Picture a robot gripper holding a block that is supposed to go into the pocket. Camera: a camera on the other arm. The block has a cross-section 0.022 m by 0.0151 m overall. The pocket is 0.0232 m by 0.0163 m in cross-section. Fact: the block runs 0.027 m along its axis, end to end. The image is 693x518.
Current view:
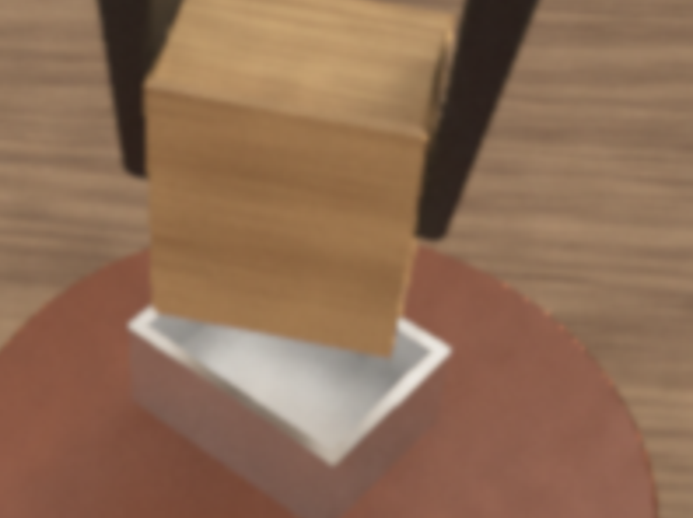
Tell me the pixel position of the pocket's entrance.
(289, 337)

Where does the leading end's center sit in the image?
(287, 280)

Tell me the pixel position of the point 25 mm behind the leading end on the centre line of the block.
(303, 65)

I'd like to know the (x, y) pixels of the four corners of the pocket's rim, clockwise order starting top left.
(145, 325), (252, 236), (433, 350), (331, 450)

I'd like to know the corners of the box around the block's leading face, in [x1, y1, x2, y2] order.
[159, 208, 410, 357]

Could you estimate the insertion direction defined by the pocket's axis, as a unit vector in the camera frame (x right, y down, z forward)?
[-0.06, 0.59, 0.80]

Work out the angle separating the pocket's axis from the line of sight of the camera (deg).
41.2 degrees

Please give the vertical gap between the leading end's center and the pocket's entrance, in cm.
0.9 cm

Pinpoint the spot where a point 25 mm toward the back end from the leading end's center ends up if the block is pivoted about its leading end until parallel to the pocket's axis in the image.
(303, 65)

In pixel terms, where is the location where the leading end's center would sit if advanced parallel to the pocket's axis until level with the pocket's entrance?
(283, 343)

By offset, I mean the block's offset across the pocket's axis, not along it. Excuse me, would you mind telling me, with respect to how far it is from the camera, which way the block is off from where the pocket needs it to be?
Too near the camera

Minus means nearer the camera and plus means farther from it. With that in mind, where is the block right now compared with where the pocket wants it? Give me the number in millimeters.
-1 mm

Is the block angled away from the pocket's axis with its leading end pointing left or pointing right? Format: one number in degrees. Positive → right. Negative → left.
0.0

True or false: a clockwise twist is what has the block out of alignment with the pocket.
False

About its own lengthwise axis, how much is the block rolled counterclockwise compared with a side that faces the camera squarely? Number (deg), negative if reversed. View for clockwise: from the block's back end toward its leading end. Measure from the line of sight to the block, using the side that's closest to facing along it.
-8.8
